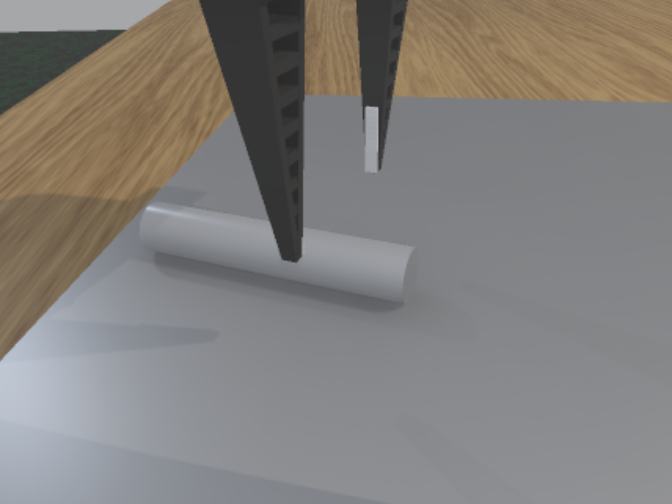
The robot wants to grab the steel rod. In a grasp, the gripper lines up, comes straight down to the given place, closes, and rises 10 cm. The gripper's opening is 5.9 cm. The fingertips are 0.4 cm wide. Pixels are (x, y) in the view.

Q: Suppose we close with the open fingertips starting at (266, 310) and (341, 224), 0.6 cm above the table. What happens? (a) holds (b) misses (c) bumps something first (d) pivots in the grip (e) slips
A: a
